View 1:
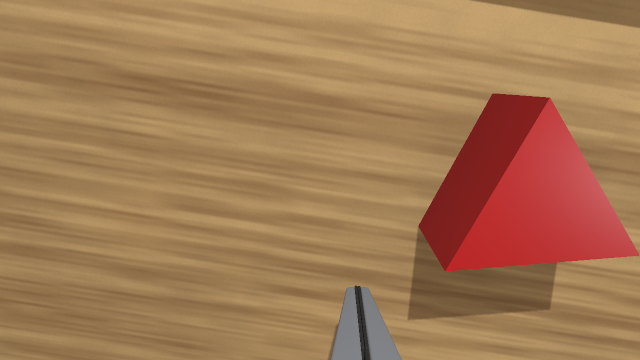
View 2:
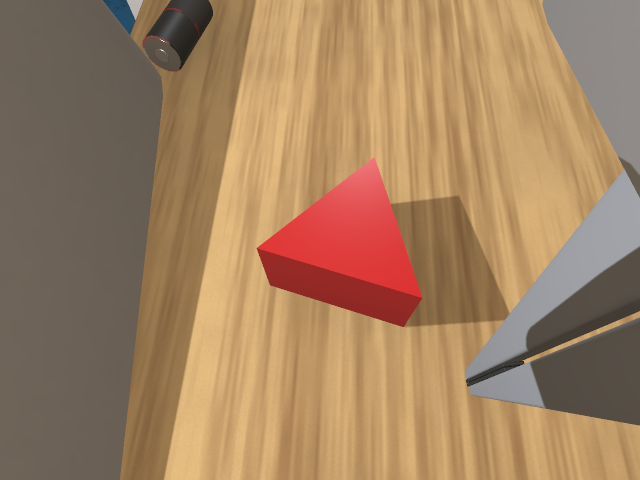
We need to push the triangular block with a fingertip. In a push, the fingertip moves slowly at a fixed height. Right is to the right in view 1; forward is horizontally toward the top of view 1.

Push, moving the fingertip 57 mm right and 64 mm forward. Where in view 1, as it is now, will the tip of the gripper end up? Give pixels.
[530, 131]

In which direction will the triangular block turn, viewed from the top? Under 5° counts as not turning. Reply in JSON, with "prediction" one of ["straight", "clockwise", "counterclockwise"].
{"prediction": "clockwise"}
